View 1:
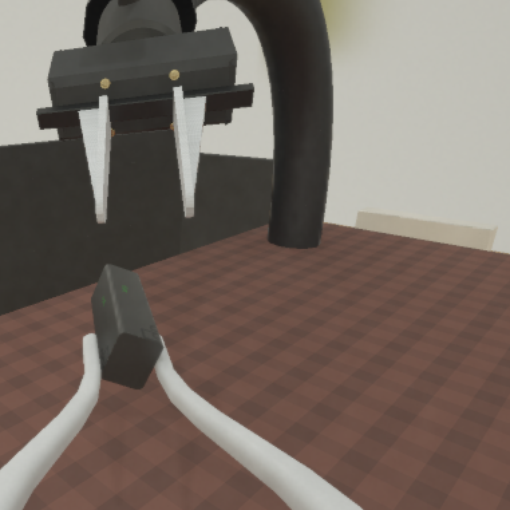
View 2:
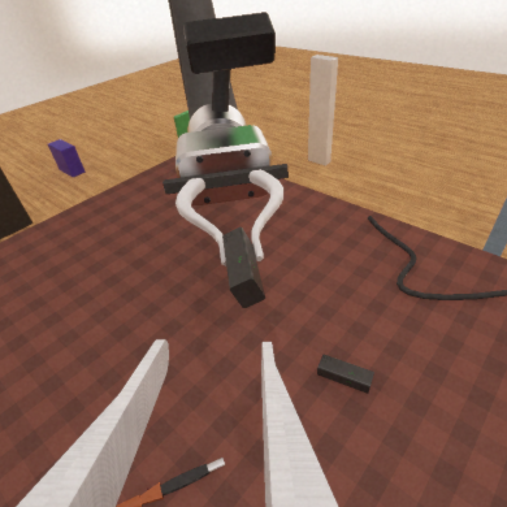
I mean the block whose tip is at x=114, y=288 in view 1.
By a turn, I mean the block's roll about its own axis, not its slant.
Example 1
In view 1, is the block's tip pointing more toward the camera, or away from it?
away

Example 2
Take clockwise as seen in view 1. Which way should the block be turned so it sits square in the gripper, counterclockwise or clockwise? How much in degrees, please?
counterclockwise, 21°

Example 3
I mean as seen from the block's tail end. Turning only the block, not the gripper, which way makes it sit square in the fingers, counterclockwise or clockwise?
counterclockwise
